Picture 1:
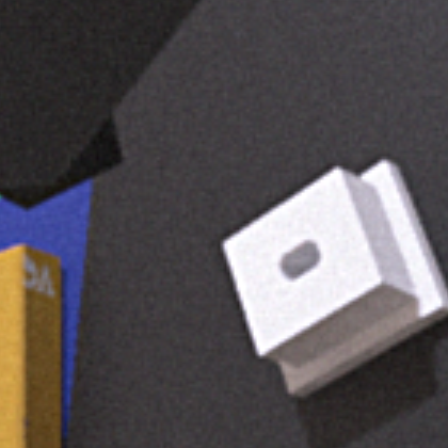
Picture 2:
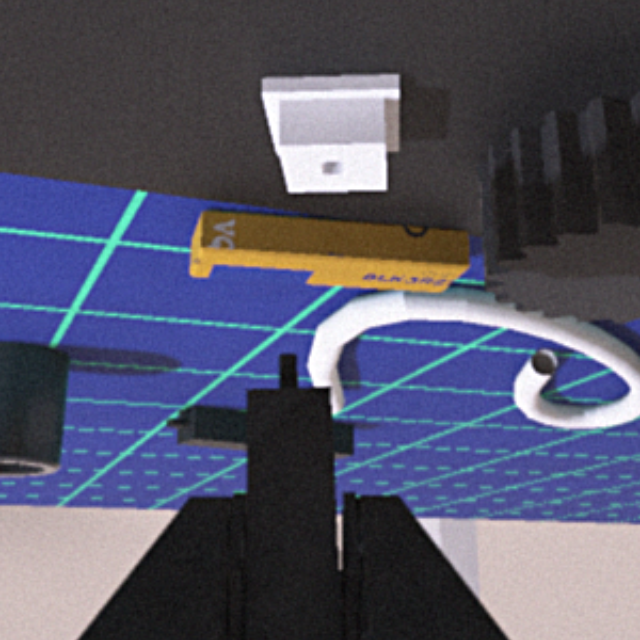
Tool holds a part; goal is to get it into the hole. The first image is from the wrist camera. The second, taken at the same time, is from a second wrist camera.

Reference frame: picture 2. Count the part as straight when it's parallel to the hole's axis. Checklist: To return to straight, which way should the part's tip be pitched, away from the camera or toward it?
The tip should be pitched 7° toward the camera.
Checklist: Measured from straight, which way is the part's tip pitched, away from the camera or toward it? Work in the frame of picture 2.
The tip is pitched 7° away from the camera.
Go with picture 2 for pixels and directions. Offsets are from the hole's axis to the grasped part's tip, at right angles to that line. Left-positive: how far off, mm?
6.1 mm
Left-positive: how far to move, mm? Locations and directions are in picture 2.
-6.1 mm
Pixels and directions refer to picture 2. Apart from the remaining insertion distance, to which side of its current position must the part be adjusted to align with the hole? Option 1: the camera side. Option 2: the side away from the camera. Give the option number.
1
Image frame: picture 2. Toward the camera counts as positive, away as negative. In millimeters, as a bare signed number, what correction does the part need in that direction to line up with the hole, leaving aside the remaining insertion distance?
3.5
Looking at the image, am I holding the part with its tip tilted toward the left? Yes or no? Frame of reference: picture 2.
Yes
